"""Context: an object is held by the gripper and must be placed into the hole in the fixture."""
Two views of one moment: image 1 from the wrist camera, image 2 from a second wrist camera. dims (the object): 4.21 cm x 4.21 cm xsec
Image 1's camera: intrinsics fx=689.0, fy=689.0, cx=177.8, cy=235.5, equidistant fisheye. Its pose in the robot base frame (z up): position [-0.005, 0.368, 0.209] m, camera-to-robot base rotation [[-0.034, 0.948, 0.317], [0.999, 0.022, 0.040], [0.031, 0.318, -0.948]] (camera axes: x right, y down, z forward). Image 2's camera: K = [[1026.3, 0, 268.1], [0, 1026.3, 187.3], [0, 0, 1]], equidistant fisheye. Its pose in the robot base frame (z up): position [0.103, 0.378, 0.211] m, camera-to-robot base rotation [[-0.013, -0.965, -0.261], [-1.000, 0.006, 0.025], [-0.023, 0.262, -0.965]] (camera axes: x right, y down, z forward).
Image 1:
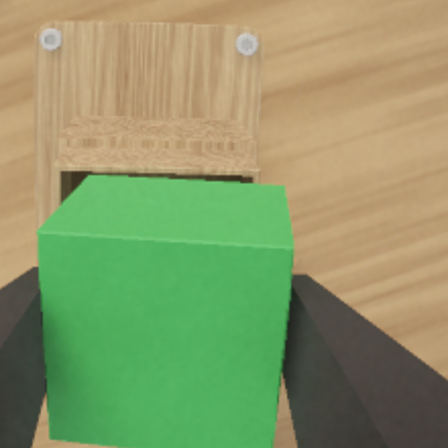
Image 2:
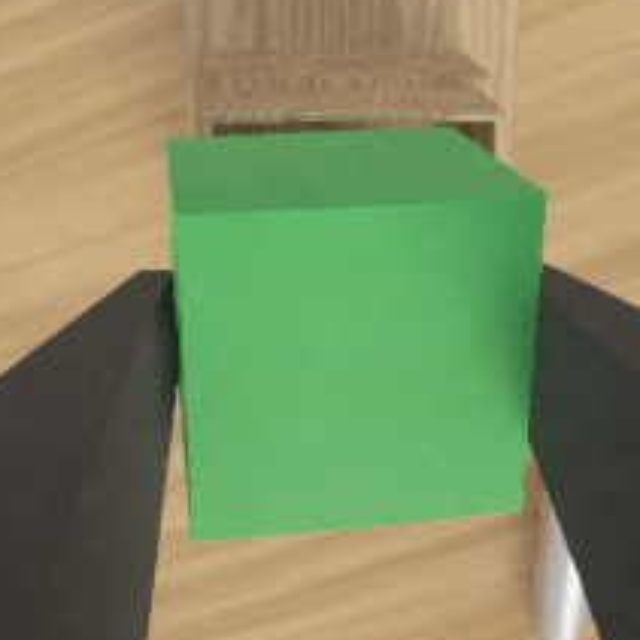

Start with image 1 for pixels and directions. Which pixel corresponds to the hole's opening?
(154, 264)
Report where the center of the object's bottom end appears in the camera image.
(183, 270)
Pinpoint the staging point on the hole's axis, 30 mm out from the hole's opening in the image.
(154, 321)
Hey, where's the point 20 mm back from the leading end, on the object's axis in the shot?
(173, 308)
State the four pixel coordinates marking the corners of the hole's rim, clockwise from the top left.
(59, 170), (253, 176), (240, 348), (63, 344)
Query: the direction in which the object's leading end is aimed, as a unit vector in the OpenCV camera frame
[0.11, -0.32, 0.94]
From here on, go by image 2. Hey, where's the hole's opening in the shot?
(353, 258)
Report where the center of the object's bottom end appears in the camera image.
(312, 269)
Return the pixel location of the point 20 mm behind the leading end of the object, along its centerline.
(335, 317)
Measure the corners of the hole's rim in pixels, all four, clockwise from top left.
(211, 122), (496, 121), (481, 380), (218, 383)
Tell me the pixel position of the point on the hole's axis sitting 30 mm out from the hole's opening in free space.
(366, 335)
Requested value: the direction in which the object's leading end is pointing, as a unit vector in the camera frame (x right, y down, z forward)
[-0.11, -0.25, 0.96]
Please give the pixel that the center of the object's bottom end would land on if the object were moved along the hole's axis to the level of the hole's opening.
(312, 259)
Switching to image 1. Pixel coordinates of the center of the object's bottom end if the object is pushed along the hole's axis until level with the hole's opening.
(182, 264)
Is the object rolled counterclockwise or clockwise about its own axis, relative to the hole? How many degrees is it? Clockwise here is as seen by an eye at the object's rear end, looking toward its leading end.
0°
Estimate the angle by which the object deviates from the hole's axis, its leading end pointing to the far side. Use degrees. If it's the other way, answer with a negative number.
0
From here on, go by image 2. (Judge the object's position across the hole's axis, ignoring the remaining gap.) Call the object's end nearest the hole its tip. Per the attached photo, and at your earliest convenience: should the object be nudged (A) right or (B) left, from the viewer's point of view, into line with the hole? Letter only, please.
A
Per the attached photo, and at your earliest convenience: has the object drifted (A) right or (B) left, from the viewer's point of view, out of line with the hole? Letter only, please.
B
